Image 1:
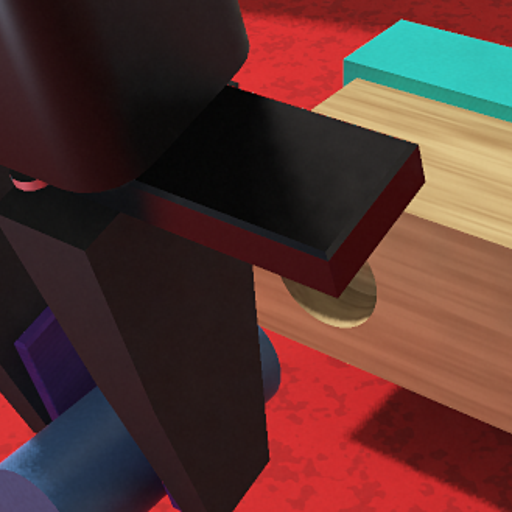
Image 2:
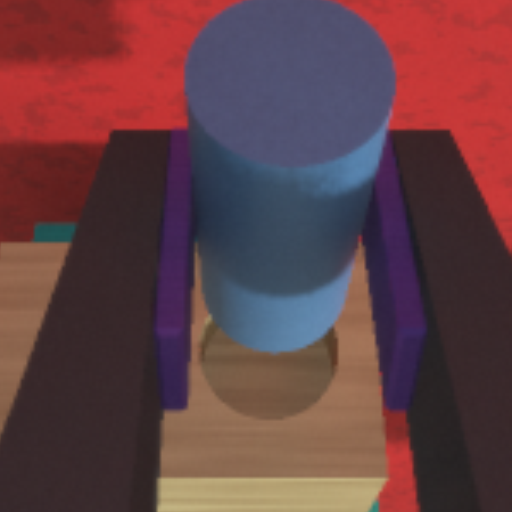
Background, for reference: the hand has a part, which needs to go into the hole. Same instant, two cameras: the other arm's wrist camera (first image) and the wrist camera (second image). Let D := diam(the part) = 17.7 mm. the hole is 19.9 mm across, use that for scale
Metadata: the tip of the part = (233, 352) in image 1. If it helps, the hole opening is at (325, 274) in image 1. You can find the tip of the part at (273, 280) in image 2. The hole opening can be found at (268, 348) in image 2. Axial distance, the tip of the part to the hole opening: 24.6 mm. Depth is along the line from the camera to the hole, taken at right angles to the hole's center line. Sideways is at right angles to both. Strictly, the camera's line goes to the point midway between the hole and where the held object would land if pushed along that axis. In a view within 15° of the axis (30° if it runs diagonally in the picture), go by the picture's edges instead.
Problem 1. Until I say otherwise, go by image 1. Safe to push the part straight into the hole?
Yes. It's lined up and straight, so guide it straight in.
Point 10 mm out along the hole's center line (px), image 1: (289, 304)
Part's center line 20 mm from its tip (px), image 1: (147, 425)
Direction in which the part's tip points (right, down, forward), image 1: [0.61, -0.38, 0.69]
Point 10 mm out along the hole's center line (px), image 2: (270, 323)
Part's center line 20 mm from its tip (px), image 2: (279, 204)
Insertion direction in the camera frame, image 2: [0.00, 0.58, 0.82]
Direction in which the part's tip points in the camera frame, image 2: [0.00, 0.58, 0.82]
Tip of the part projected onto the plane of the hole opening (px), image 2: (268, 348)
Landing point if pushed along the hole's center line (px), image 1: (325, 274)
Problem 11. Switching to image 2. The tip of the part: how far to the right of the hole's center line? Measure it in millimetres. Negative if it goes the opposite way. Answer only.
0.0
